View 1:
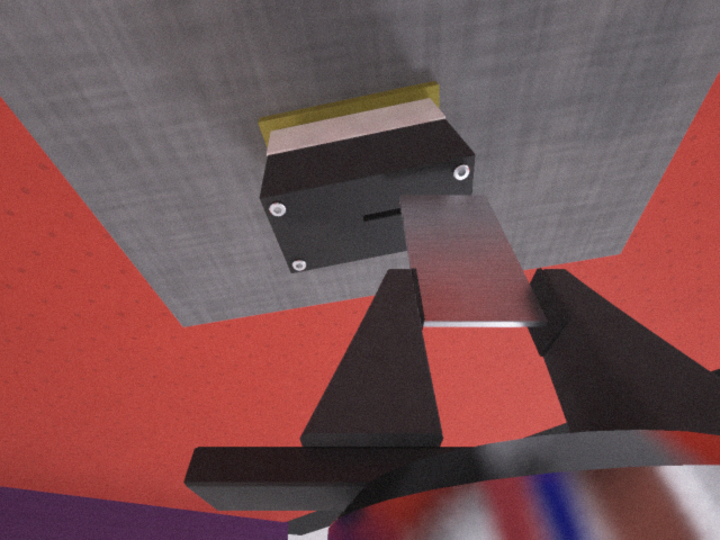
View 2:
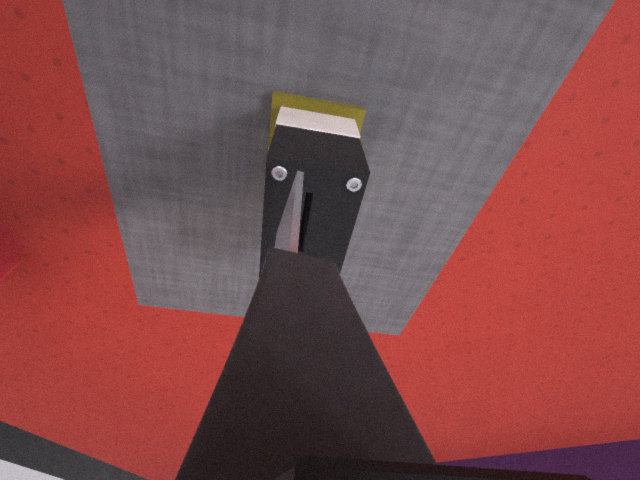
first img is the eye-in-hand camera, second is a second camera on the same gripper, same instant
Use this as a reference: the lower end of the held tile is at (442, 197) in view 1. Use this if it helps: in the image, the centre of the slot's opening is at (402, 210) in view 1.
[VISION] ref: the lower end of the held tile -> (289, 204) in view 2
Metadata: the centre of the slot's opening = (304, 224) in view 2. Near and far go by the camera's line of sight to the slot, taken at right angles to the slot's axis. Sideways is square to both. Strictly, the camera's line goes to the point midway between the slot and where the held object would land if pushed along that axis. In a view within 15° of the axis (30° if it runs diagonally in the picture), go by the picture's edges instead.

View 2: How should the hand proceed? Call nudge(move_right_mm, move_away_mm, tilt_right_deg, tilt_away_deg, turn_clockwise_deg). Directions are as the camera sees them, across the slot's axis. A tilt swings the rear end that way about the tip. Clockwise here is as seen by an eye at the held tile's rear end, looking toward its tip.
nudge(7.0, 14.8, 0, -7, -9)
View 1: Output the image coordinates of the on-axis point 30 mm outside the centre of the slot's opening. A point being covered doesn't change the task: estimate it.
(419, 258)
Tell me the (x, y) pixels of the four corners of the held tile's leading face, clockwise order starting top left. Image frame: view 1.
(400, 195), (485, 195), (484, 200), (399, 200)
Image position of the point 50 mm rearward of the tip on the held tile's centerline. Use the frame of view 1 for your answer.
(474, 297)
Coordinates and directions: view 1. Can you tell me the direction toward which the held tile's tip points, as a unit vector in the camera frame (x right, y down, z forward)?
[0.00, -0.70, 0.72]
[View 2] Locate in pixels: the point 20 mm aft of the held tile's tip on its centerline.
(284, 240)
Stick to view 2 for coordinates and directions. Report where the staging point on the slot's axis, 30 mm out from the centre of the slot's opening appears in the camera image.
(301, 272)
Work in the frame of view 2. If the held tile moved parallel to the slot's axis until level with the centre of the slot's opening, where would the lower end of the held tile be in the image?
(290, 194)
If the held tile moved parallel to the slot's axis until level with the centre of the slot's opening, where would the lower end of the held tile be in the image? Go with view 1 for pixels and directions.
(436, 187)
